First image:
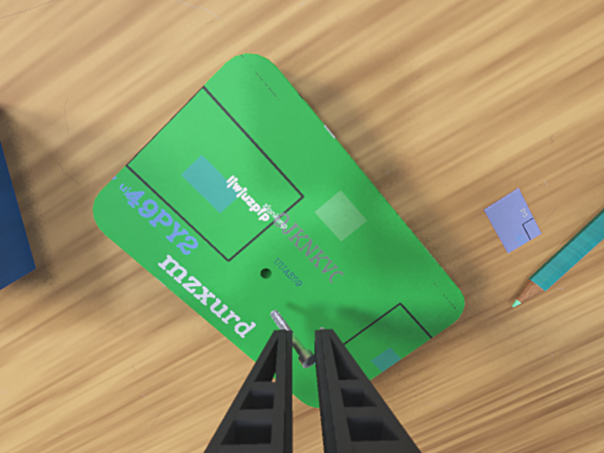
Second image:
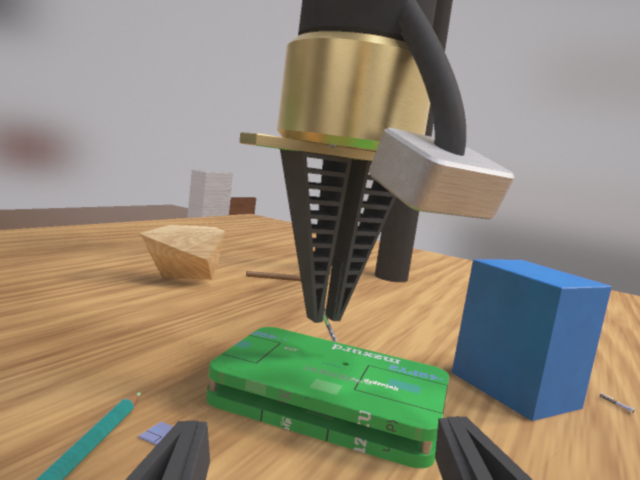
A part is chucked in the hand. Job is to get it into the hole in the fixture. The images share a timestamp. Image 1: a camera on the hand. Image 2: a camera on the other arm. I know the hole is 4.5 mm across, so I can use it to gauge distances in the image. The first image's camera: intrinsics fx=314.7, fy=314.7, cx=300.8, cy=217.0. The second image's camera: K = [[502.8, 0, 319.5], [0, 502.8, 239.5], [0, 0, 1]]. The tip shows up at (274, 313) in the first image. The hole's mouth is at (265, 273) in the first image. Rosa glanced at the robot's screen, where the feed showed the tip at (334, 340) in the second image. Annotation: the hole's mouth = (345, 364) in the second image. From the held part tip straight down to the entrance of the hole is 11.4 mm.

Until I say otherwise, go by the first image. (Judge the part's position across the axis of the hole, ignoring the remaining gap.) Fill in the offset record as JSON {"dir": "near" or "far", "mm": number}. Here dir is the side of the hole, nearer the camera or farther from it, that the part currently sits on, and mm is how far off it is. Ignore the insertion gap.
{"dir": "far", "mm": 9.2}
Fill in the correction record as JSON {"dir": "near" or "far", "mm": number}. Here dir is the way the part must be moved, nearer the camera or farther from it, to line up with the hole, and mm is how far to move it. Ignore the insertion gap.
{"dir": "near", "mm": 9.2}
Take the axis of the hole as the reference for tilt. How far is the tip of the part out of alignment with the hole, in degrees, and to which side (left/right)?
30 degrees, left
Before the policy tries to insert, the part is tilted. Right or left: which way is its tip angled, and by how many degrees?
Left, 30 degrees
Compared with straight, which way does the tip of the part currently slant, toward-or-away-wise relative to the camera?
Toward the camera
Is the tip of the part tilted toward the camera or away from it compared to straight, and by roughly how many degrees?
Toward the camera, 4°
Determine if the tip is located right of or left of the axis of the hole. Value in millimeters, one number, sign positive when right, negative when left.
4.7
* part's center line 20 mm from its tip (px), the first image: (303, 353)
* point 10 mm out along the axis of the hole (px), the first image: (263, 287)
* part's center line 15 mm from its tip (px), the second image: (326, 320)
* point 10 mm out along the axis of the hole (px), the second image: (347, 348)
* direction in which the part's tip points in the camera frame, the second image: [0.37, 0.88, 0.29]
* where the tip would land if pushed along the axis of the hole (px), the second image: (332, 358)
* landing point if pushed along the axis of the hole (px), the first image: (275, 295)
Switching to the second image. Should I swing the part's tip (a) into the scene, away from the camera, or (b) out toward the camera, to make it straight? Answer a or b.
b
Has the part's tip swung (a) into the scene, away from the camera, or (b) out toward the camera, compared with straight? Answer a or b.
a
